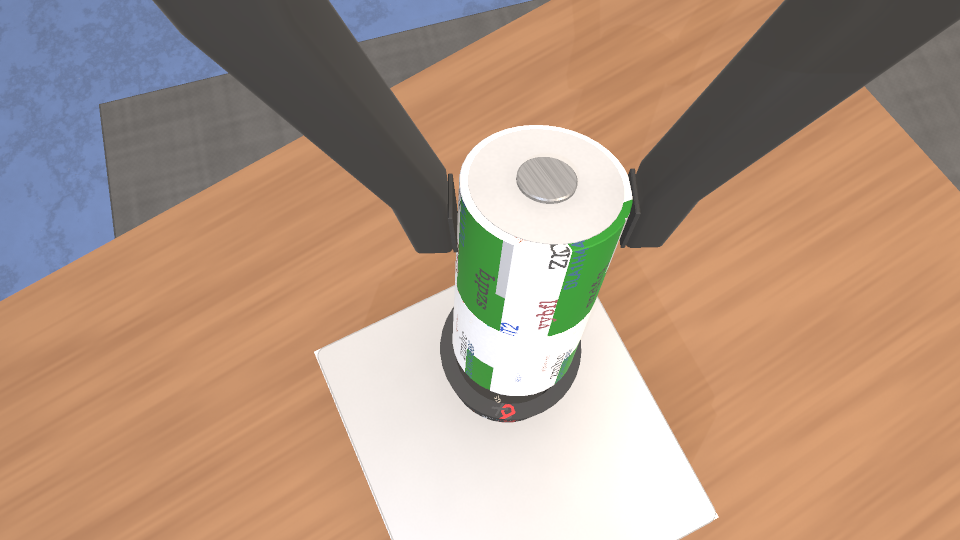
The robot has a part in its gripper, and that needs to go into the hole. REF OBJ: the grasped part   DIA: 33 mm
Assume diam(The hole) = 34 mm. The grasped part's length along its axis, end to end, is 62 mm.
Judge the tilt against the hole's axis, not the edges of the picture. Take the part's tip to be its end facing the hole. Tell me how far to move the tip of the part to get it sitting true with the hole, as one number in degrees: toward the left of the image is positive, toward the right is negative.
-4°

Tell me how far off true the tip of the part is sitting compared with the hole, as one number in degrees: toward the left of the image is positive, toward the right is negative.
4°

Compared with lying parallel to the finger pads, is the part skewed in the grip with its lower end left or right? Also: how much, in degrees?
left, 5 degrees

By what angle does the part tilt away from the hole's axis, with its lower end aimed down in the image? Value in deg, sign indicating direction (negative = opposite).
20

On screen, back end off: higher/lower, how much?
Higher, 20°

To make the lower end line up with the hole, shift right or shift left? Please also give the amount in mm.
0.0 mm

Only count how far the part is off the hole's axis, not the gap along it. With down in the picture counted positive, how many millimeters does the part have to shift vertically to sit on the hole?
-1.1 mm

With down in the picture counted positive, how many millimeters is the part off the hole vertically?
1.1 mm
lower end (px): (513, 339)
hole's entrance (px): (510, 346)
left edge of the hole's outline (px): (454, 346)
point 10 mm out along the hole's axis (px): (511, 341)
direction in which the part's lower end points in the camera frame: [-0.06, 0.58, 0.81]

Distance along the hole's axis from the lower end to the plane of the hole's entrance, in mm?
Can't tell exactly when looking along the axis: about 5 to 25 mm. A side view would settle it.
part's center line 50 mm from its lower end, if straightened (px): (524, 299)
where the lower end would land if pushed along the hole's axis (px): (510, 350)
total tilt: 21 degrees
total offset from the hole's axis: 1.1 mm
